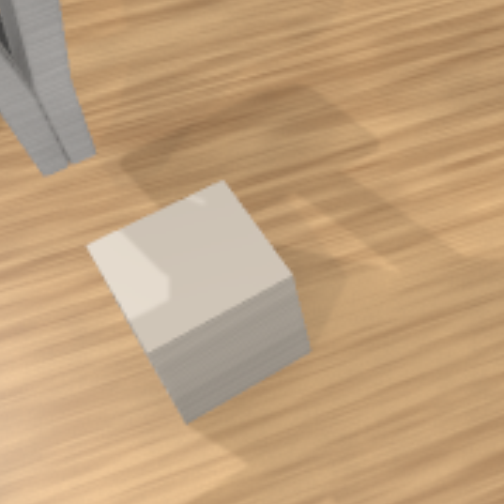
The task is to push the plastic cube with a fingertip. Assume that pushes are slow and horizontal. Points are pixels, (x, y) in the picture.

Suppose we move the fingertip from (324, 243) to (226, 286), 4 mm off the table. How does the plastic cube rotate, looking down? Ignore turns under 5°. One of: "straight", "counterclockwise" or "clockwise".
counterclockwise
